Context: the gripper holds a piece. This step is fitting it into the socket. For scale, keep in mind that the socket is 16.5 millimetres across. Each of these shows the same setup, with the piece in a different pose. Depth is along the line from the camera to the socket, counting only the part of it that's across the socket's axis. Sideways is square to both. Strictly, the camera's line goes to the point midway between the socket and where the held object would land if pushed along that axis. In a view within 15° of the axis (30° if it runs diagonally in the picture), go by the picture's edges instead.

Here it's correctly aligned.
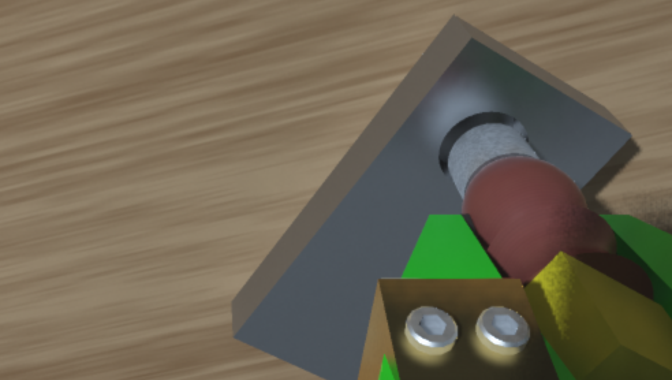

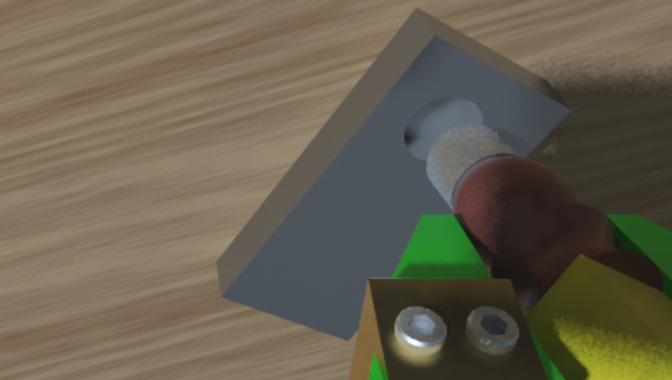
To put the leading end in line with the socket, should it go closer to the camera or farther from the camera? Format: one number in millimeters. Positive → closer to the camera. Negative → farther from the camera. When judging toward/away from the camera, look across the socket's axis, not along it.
-8.5

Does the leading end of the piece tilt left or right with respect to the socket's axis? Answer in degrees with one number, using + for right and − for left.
-7

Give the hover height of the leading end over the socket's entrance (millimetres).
18.8 mm

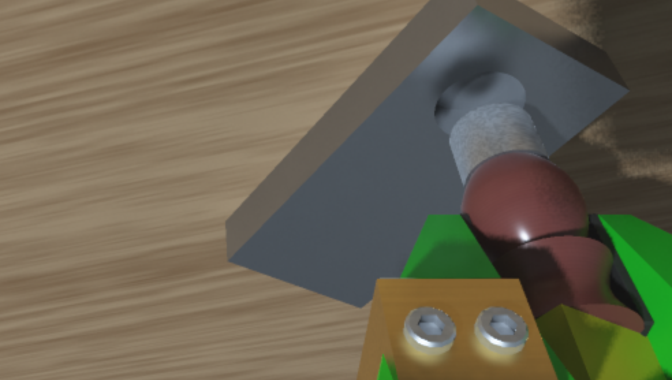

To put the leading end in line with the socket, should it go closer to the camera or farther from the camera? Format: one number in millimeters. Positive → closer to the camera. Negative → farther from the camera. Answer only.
-0.3

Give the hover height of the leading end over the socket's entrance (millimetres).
6.8 mm
